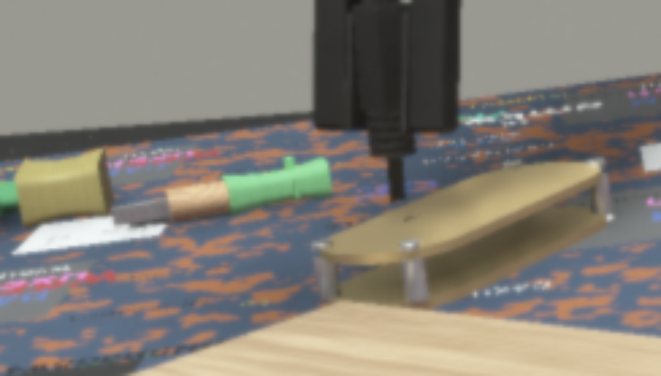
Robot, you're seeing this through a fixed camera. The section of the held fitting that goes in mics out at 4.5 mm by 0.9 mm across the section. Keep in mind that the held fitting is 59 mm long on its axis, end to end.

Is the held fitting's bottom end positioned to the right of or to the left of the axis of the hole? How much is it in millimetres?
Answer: Left, 2 mm
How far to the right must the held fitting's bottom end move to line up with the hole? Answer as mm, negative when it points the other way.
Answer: 2
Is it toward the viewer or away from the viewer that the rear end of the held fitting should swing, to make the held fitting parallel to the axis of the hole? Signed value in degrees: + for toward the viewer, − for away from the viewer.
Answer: -3
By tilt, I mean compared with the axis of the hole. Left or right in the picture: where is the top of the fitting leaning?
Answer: Right
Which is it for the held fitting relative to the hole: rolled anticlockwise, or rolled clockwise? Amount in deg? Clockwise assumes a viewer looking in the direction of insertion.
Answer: Unclear from this view: probably between 65° clockwise and 2° clockwise. A closer look or another angle would help.
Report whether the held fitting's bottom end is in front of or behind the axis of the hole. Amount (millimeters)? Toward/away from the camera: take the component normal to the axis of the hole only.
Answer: Hard to tell from this view: probably between 7 mm in front and 7 mm behind. I'd look again from closer, or from another side.
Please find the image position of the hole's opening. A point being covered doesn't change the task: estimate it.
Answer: [409, 218]
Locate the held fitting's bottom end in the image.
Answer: [396, 200]
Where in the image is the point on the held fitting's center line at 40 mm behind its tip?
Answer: [382, 25]
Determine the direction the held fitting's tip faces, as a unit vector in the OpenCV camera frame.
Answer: [0.07, 0.94, 0.32]
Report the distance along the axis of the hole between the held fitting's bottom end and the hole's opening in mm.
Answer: 4 mm
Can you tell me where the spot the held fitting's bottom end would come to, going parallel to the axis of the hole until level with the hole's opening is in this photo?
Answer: [399, 218]
